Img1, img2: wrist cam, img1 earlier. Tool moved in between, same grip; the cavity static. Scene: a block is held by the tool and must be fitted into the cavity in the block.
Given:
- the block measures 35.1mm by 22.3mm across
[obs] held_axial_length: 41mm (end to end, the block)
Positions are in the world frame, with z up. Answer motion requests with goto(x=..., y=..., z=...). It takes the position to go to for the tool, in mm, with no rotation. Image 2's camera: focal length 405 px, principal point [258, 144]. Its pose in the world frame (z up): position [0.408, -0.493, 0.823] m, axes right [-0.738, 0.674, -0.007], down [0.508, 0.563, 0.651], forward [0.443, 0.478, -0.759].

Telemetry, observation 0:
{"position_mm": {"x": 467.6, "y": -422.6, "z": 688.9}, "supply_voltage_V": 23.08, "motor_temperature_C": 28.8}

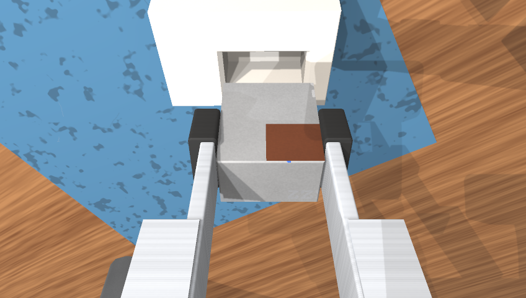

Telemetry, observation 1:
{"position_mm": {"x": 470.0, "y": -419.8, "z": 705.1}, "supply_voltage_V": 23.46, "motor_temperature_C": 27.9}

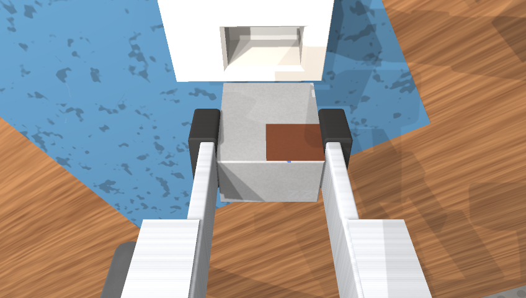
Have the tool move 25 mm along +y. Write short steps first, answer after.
Now at {"x": 470.0, "y": -419.8, "z": 705.1}
Move by {"x": 0.0, "y": 25.0, "z": 0.0}
x: 470.0 + 0.0 = 470.0
y: -419.8 + 25.0 = -394.8
z: 705.1 + 0.0 = 705.1
=> goto(x=470.0, y=-394.8, z=705.1)
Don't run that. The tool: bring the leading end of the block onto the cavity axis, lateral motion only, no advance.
goto(x=472.3, y=-419.3, z=704.7)
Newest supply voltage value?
23.46 V
